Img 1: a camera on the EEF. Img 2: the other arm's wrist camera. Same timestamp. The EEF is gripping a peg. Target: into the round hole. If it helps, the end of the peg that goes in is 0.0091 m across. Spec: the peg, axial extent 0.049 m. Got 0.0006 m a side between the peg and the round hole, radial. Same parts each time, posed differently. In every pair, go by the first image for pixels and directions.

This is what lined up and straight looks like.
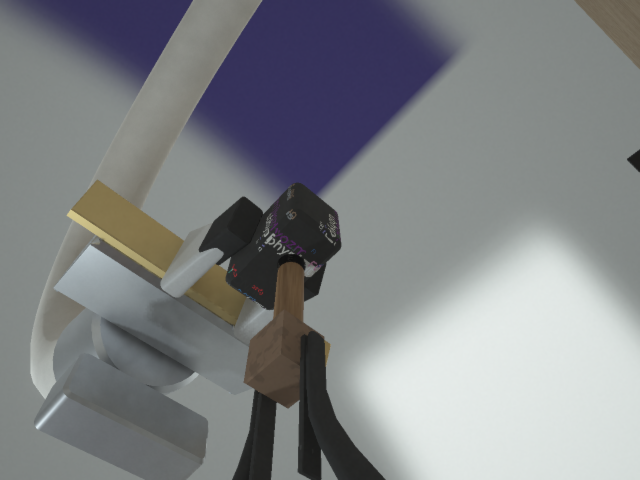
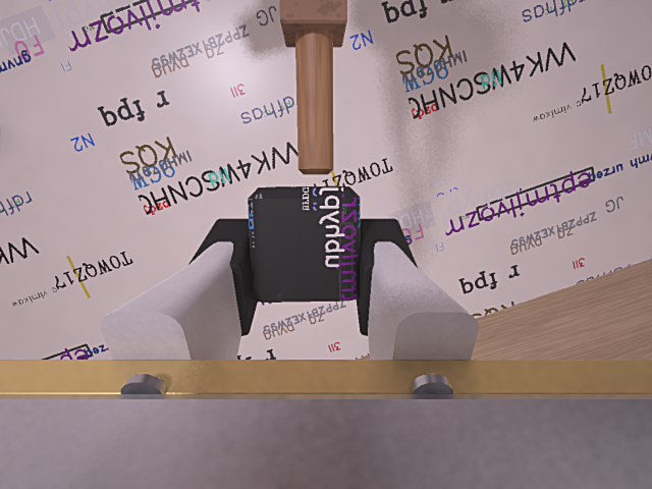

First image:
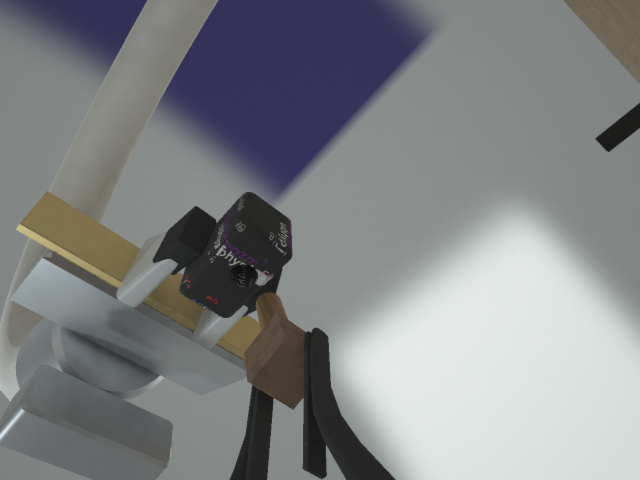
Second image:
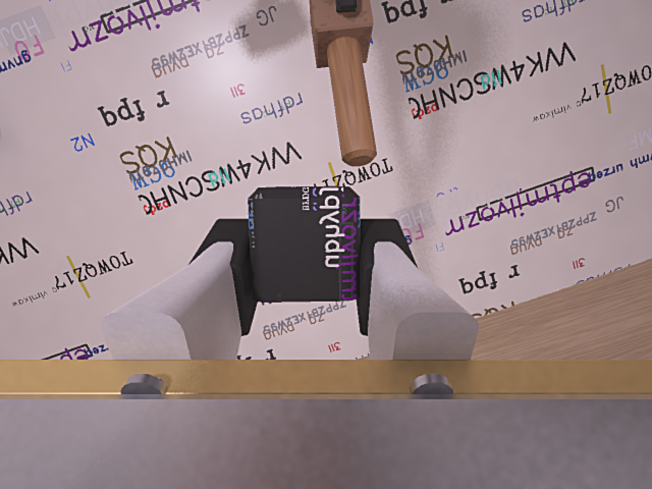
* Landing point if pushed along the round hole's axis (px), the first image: (268, 291)

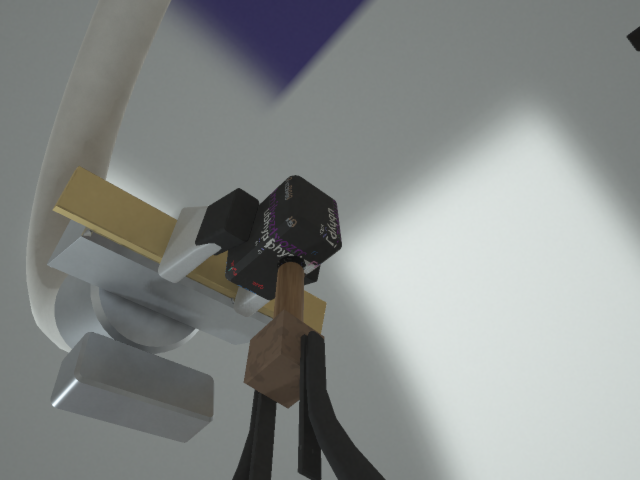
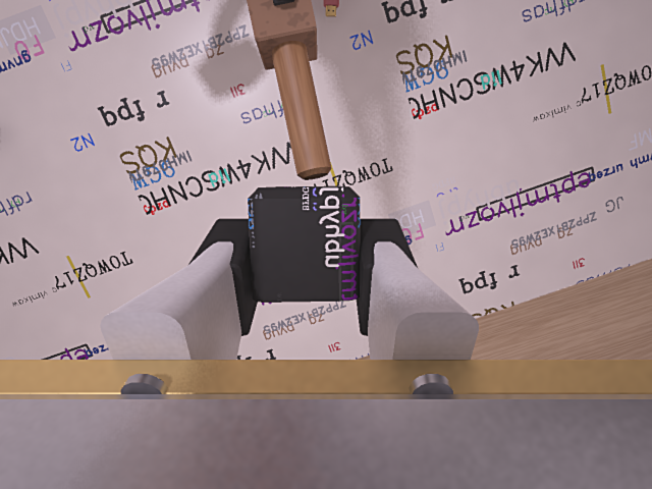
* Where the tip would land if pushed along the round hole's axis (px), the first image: (291, 265)

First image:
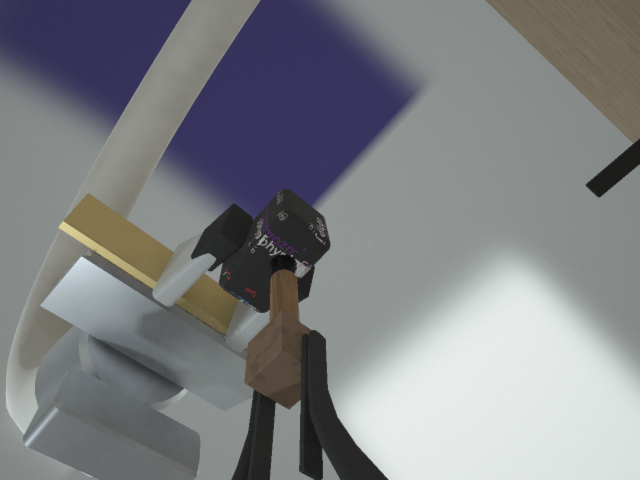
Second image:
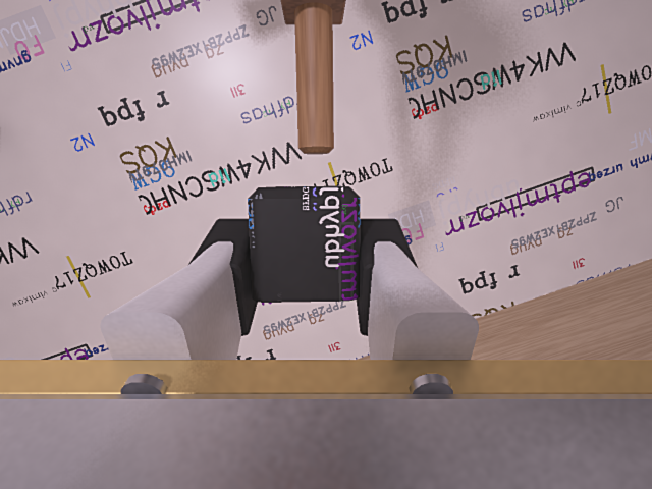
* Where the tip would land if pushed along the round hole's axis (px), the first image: (283, 267)
